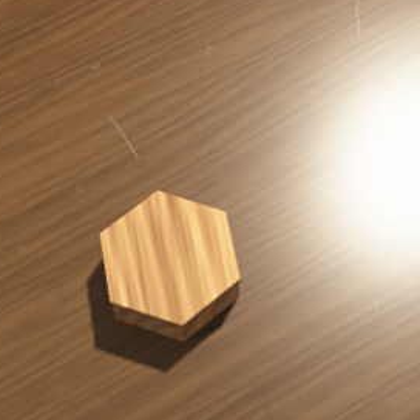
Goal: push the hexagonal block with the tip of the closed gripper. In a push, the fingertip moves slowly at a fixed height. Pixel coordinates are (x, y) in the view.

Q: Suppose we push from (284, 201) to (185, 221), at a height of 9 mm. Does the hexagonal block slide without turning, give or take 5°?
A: No.
